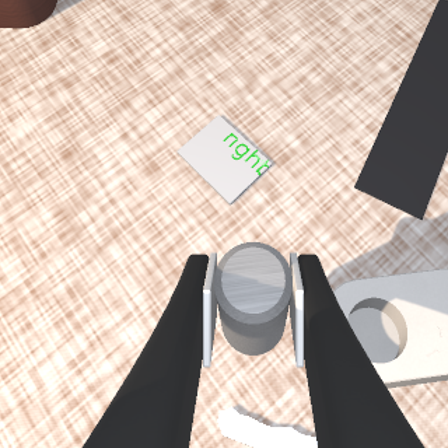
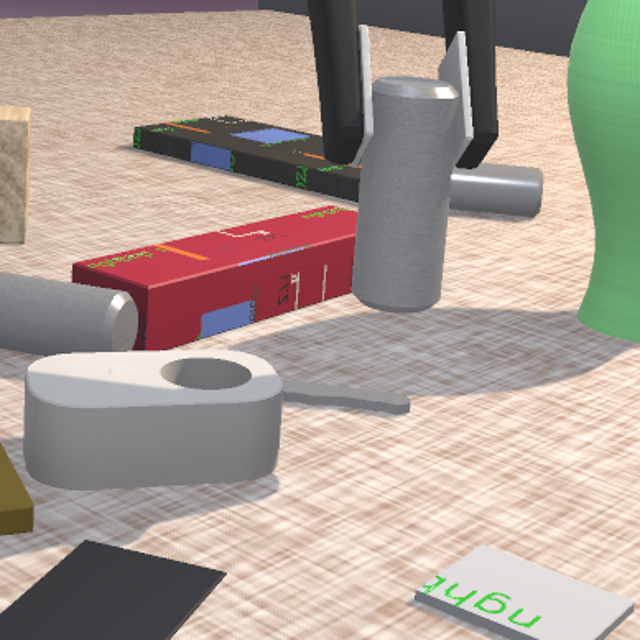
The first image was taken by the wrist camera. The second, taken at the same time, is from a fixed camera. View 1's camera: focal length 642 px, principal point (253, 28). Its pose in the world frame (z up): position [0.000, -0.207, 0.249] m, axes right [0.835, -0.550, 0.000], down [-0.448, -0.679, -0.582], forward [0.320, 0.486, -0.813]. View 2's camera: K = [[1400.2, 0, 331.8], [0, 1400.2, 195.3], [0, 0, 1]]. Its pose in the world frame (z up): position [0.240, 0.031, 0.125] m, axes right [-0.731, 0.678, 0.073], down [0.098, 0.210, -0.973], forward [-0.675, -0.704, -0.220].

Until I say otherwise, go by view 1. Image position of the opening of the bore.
(377, 329)

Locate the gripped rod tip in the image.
(253, 321)

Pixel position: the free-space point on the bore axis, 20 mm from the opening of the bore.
(387, 316)

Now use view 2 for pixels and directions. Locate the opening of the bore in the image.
(205, 373)

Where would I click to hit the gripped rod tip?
(395, 302)

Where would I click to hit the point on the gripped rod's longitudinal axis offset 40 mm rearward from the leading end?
(410, 124)

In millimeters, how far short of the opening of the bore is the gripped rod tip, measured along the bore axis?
16.8 mm

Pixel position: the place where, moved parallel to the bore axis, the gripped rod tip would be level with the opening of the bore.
(389, 374)

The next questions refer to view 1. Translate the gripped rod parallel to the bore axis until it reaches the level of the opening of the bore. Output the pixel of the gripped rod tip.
(253, 332)

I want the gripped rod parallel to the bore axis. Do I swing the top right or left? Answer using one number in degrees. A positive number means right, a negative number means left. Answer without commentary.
0

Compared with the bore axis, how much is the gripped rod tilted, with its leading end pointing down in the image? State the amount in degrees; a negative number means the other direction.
0

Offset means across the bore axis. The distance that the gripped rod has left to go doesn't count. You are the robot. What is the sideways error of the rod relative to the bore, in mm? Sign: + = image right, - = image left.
-40.9 mm

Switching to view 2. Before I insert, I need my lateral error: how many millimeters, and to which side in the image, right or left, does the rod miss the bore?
40.3 mm, right
